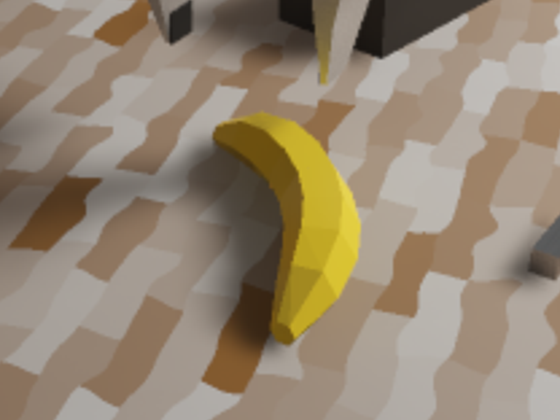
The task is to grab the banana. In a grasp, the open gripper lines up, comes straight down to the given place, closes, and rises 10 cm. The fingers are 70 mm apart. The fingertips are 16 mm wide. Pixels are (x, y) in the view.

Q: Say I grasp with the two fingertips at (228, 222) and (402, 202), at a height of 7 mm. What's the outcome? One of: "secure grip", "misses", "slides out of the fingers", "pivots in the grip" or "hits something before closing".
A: secure grip
